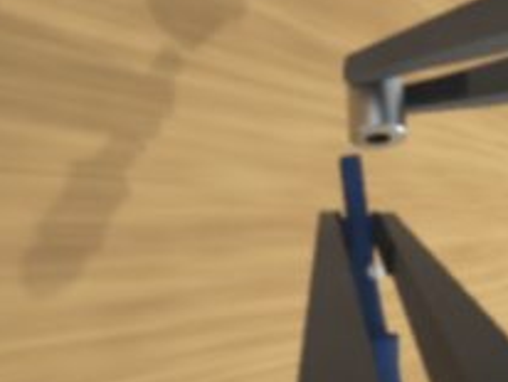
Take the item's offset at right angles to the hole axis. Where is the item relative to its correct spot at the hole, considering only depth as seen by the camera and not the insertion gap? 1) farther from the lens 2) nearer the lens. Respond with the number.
1
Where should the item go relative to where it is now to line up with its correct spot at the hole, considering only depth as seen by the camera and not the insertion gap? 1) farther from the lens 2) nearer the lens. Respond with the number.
2
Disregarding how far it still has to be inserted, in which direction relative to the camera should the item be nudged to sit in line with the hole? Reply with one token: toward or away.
toward
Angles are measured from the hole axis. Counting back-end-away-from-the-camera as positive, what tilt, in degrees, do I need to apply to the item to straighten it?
-13 degrees
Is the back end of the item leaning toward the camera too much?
No
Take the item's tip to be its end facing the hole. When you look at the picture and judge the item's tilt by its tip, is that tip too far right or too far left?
The tip is too far left.
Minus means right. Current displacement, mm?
8 mm
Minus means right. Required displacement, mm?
-8 mm
